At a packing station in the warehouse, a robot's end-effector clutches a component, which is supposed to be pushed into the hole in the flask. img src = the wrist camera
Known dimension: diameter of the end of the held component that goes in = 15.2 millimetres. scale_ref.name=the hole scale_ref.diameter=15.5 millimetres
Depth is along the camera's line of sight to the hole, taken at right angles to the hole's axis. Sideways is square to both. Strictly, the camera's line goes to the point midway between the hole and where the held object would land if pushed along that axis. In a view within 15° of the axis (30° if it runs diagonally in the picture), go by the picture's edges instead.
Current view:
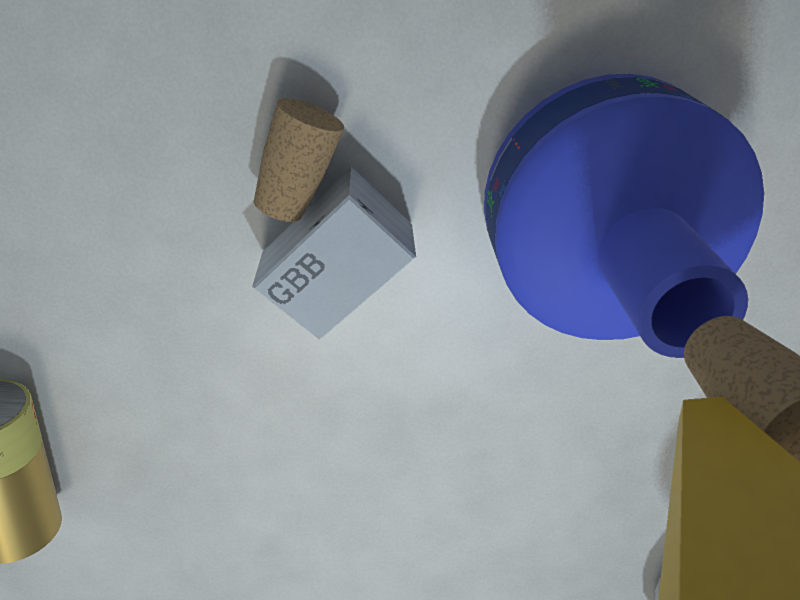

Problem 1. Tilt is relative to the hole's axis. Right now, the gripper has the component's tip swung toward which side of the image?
Left
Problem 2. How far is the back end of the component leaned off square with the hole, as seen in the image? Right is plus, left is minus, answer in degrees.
5.5°
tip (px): (717, 346)
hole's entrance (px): (692, 313)
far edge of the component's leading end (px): (733, 367)
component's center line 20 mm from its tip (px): (789, 417)
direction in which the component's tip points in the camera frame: [-0.12, -0.46, 0.88]
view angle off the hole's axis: 40.6°
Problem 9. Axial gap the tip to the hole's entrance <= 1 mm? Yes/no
no
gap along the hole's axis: 10.7 mm
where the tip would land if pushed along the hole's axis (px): (692, 313)
